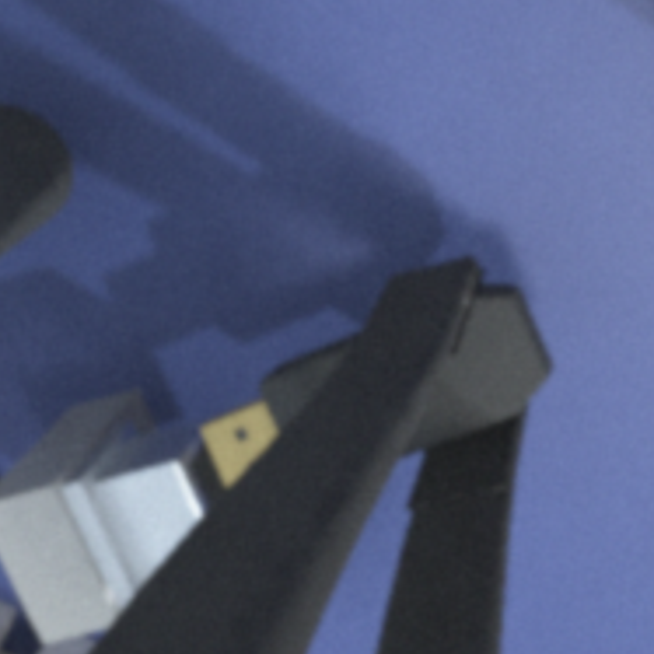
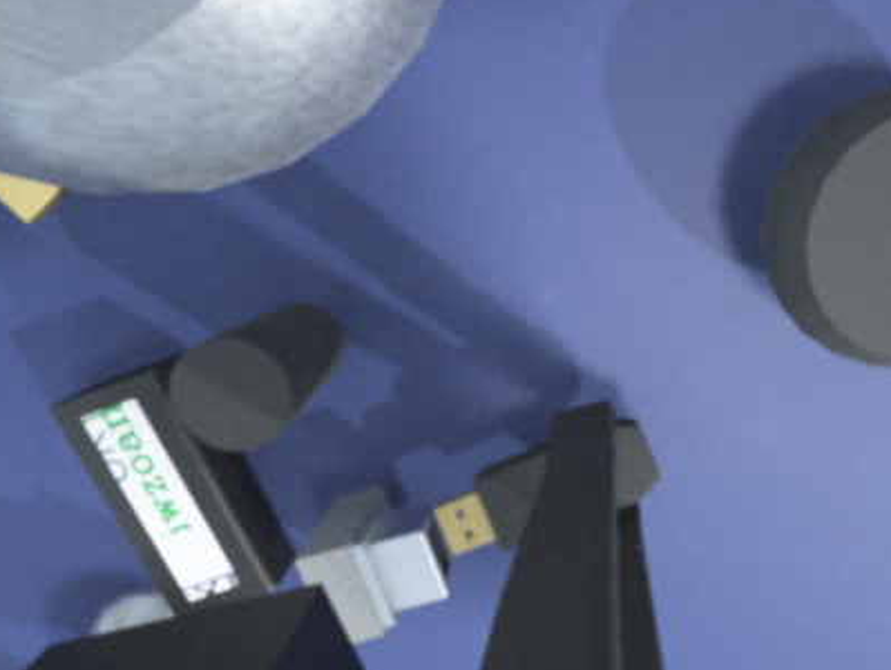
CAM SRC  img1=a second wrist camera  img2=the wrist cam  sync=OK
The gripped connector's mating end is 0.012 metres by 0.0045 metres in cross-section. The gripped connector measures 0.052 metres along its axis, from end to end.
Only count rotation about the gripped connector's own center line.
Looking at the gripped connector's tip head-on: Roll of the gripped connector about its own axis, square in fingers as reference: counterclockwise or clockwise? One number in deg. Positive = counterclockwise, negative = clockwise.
14

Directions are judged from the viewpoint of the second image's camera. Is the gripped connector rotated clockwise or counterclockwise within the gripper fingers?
Clockwise

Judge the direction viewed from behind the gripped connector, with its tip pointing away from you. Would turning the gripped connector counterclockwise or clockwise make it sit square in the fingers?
Counterclockwise
